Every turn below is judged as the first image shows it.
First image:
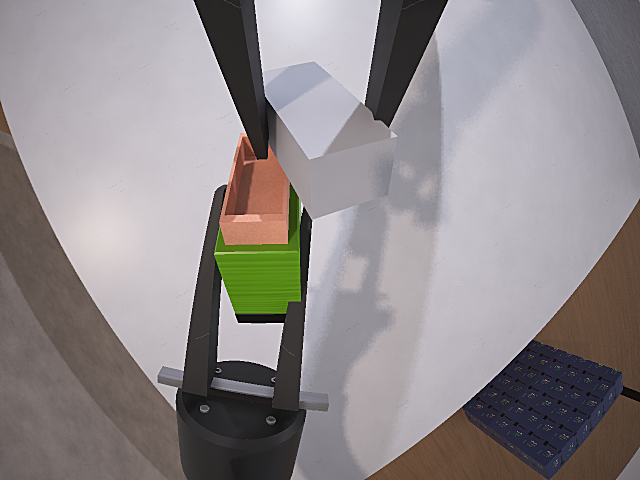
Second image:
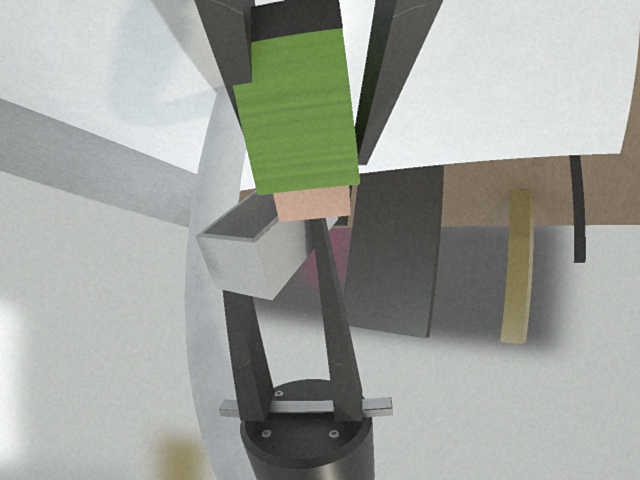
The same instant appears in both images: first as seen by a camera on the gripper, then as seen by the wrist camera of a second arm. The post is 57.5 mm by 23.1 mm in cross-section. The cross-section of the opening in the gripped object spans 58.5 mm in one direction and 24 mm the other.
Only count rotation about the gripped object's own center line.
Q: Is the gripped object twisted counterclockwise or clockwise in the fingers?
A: Counterclockwise

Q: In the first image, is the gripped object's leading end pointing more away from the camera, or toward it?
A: Away

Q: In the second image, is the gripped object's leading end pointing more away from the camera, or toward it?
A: Toward
